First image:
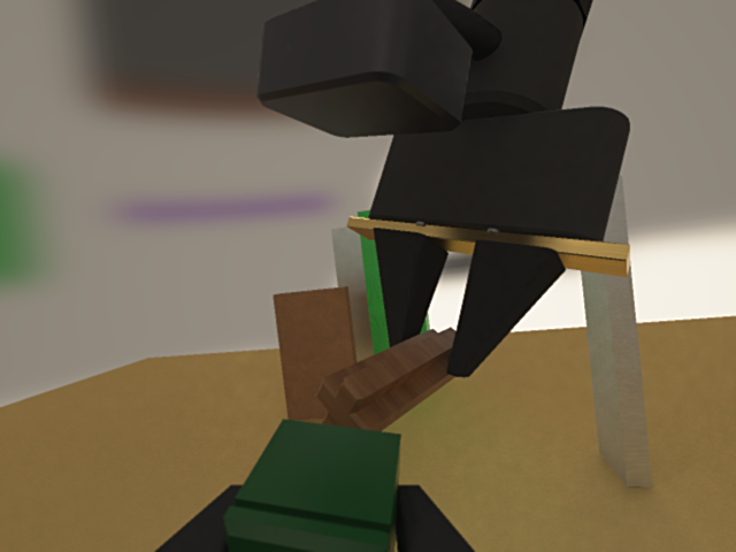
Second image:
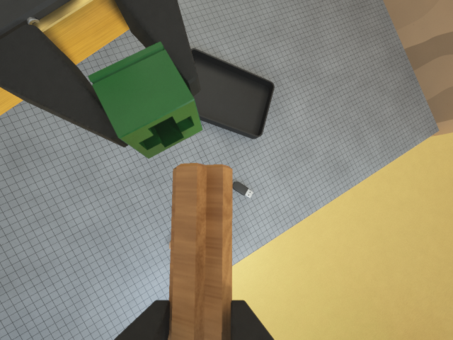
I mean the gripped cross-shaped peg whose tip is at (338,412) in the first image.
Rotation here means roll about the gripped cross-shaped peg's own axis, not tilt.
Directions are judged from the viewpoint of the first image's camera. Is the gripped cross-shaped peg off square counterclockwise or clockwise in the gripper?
clockwise
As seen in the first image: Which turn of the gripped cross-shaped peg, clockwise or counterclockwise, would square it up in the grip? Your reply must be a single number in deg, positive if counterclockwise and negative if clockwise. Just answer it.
+25
